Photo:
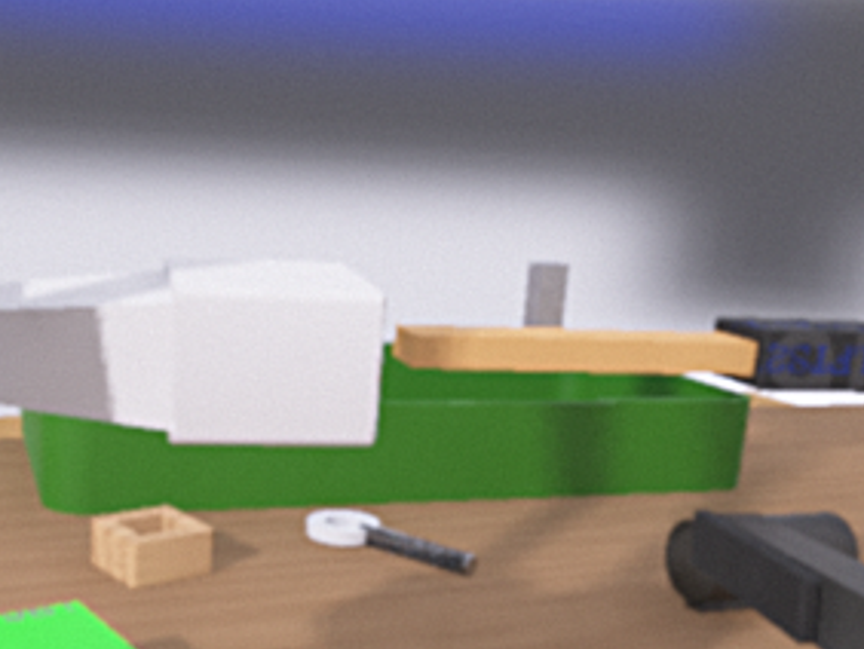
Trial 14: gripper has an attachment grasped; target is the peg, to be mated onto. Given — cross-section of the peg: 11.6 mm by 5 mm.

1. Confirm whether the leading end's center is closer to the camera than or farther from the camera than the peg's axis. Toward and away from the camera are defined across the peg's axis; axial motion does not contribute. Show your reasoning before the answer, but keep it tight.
Leading end at (357, 349), peg at (403, 344)
Gap along the axis ≈ 18.6 mm
Pushed straight on, it lands at (517, 353)
Its miss has a component of 111.5 px closer to the camera
Scale that way ≈ 2.26 px/mm
Offset = 111.5 / 2.26 = 49.3 mm
Answer: Closer
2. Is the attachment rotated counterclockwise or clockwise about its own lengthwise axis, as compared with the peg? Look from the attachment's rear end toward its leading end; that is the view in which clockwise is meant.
Clockwise
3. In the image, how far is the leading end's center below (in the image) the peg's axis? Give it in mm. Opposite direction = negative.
0.7
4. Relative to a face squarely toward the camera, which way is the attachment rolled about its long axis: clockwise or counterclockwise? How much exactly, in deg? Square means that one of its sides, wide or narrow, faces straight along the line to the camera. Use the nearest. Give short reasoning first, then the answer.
Across its leading end, its midline runs from (352, 419) to (362, 276)
Square to the camera, that would run from (355, 421) to (359, 276)
So it's rolled about 12° clockwise
Answer: 12° clockwise
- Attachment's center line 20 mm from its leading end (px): (175, 344)
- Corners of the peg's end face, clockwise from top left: (395, 323), (414, 334), (412, 367), (393, 354)
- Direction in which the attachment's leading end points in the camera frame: [0.98, 0.00, 0.18]
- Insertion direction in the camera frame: [0.98, 0.00, 0.18]
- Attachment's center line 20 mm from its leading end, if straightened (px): (175, 345)
